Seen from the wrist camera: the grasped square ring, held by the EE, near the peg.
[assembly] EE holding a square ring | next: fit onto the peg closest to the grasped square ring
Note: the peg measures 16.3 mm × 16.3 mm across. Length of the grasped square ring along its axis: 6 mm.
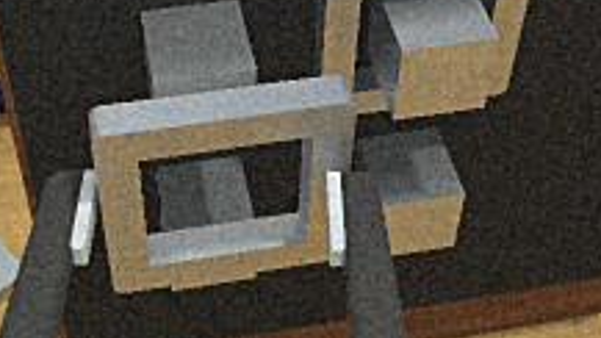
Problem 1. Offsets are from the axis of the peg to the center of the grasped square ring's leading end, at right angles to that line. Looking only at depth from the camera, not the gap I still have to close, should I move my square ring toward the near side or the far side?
Toward the far side.

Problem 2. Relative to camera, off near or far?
Near
